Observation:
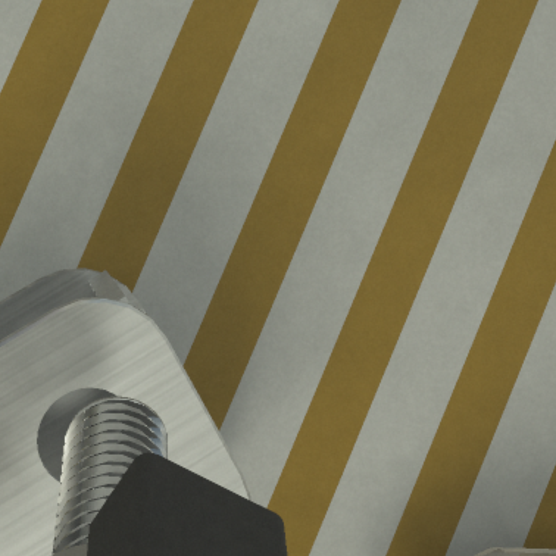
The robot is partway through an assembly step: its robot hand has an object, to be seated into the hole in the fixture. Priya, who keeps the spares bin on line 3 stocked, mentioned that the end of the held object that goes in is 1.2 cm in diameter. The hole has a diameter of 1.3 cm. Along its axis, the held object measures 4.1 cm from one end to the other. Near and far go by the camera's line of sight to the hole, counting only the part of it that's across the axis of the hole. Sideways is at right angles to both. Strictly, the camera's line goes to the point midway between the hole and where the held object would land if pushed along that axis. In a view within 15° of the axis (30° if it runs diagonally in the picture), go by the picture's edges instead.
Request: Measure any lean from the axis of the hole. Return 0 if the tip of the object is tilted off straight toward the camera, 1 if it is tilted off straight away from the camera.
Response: 0
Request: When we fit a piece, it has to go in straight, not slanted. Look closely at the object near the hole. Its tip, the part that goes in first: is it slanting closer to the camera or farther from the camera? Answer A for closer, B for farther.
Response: A
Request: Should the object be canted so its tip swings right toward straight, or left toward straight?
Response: Left
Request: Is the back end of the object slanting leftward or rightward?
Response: It slants leftward.
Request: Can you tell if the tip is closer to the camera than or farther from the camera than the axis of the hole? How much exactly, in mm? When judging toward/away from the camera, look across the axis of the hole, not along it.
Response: 5.5 mm closer
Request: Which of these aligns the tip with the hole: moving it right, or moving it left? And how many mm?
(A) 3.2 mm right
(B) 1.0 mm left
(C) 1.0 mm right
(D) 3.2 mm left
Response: D
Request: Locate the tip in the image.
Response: (117, 438)
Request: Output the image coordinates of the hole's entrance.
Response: (87, 438)
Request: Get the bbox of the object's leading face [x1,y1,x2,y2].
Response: [67, 395, 167, 481]
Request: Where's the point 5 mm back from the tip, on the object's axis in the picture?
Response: (115, 465)
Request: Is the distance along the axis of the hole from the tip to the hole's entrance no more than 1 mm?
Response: no
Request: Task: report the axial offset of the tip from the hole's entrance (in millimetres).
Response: 22.0
